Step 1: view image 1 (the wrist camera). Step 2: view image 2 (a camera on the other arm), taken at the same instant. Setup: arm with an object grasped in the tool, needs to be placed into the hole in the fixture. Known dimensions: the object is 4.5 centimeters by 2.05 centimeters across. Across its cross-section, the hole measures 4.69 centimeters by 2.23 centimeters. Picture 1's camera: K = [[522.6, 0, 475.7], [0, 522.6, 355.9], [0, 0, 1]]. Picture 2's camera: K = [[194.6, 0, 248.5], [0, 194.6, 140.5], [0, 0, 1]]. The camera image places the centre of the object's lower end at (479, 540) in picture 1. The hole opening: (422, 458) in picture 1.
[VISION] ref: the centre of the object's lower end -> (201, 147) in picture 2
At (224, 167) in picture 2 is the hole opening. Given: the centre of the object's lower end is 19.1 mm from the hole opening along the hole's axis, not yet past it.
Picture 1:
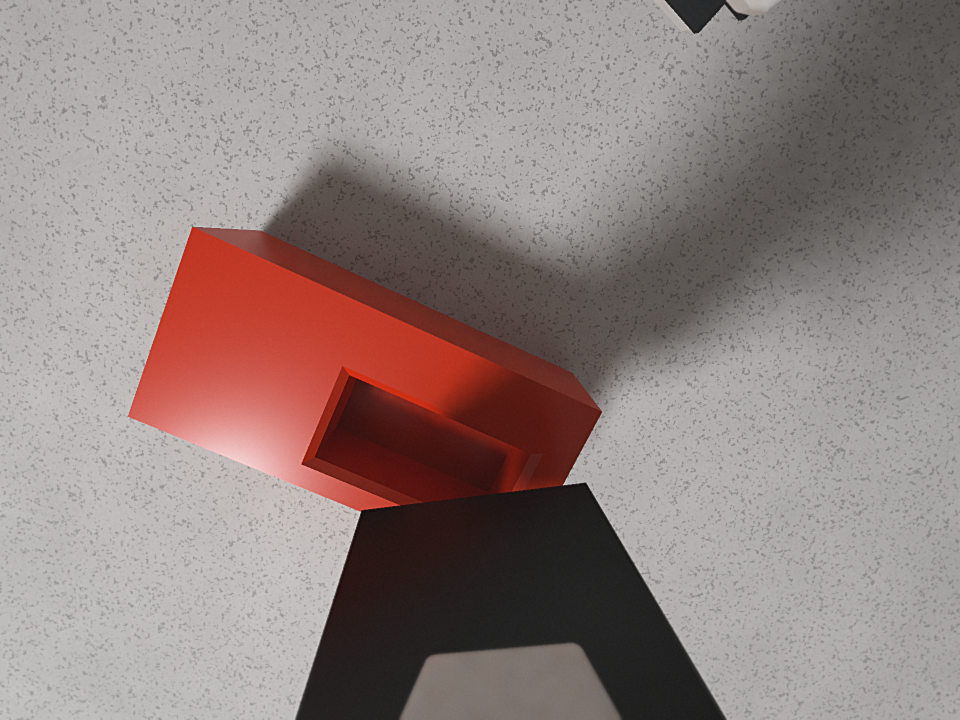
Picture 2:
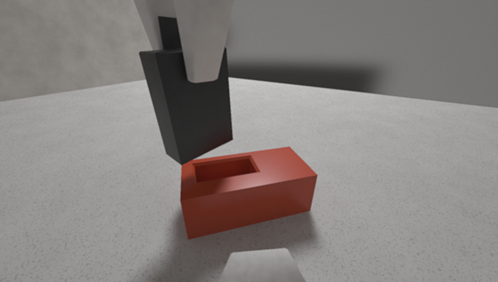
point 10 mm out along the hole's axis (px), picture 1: (418, 477)
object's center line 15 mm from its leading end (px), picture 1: (485, 586)
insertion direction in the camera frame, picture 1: [-0.01, -0.21, 0.98]
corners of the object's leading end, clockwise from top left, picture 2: (167, 154), (216, 133), (231, 140), (181, 165)
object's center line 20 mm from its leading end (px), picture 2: (197, 122)
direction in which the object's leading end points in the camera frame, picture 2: [0.02, 0.88, 0.48]
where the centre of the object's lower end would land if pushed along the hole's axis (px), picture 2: (204, 168)
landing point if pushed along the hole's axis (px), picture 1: (478, 495)

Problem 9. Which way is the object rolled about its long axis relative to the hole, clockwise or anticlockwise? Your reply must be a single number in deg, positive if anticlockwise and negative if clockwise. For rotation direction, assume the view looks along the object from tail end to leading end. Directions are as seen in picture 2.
31

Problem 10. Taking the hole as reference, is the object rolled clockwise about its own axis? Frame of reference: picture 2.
no

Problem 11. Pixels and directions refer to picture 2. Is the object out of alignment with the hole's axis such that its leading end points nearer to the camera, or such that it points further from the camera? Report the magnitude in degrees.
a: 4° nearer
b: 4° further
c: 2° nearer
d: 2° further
d

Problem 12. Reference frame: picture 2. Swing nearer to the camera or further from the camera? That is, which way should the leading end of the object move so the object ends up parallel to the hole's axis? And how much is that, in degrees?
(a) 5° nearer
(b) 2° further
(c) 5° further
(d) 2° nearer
d

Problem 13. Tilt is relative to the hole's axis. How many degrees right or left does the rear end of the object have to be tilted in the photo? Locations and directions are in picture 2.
2° right.

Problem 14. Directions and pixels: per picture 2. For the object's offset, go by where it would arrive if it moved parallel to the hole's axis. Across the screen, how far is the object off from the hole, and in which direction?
16 mm to the left
